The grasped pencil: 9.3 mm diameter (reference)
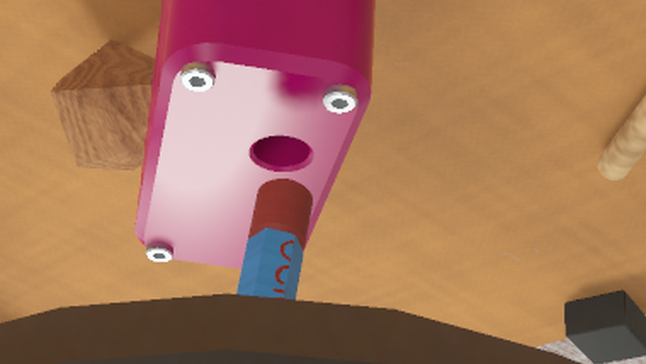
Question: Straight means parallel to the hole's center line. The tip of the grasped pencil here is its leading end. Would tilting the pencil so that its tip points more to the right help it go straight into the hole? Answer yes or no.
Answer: no

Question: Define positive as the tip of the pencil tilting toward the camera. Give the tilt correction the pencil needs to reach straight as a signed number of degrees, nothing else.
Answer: 9

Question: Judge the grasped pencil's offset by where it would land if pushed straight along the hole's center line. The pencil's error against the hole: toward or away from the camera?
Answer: Toward

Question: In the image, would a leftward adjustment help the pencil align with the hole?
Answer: Yes

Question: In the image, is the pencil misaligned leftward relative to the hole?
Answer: No

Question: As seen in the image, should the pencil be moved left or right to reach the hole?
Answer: Left
